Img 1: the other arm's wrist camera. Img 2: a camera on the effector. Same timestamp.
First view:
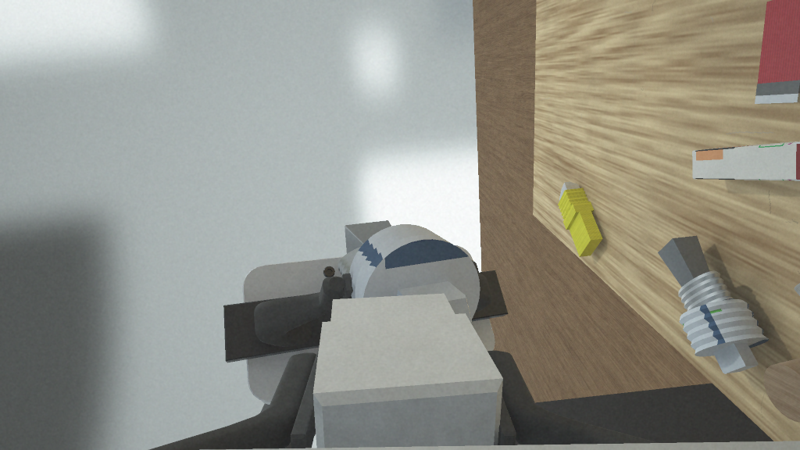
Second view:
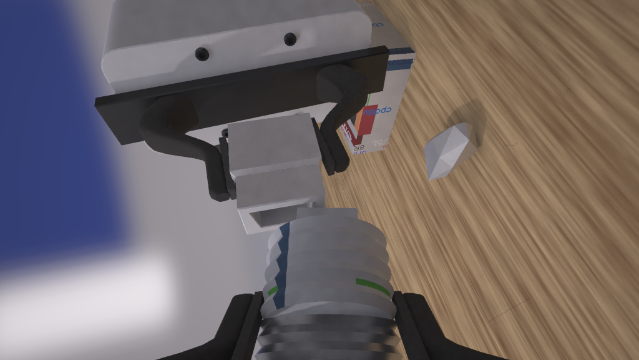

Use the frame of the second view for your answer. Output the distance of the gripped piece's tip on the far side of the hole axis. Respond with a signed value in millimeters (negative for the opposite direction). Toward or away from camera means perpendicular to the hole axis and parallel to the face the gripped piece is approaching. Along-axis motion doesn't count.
1
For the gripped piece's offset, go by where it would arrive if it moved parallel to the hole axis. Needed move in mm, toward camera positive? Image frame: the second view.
1 mm
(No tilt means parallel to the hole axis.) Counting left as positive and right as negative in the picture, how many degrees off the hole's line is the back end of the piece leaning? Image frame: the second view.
11°
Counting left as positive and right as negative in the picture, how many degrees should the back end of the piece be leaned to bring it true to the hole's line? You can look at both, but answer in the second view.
-11°
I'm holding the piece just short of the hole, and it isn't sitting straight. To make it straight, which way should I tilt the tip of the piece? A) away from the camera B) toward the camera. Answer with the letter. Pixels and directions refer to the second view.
B
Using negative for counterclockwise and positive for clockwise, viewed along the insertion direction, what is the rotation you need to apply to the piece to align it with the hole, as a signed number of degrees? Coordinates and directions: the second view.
-2°
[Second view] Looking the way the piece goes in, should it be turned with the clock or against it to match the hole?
Against it
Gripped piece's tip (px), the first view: (440, 316)
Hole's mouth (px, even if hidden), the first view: (389, 325)
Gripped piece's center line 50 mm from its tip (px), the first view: (386, 259)
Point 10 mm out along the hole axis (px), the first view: (386, 307)
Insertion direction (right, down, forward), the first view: [0.12, 0.26, -0.96]
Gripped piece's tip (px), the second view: (326, 214)
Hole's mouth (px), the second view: (284, 215)
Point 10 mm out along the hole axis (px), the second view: (289, 243)
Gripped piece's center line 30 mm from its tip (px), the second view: (328, 309)
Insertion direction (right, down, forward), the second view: [-0.20, -0.77, 0.61]
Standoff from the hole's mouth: 2 mm
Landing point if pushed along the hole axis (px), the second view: (325, 209)
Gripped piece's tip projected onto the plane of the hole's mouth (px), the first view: (442, 320)
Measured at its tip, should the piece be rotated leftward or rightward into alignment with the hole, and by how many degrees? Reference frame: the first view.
Leftward, 11°
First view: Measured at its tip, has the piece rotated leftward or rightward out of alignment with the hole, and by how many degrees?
Rightward, 11°
